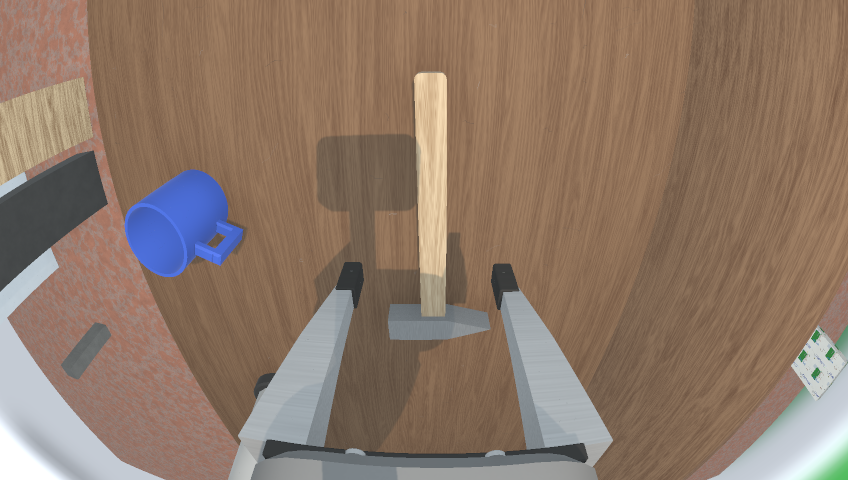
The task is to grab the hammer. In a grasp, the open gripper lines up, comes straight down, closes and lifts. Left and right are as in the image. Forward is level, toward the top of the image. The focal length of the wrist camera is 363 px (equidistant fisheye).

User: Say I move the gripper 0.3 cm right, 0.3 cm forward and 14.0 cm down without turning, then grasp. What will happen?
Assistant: It swings in the fingers, since they grip too far from its center of mass.

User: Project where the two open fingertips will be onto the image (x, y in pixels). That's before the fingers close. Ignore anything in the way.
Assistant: (393, 172) and (470, 173)

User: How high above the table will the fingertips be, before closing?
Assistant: 1.4 cm
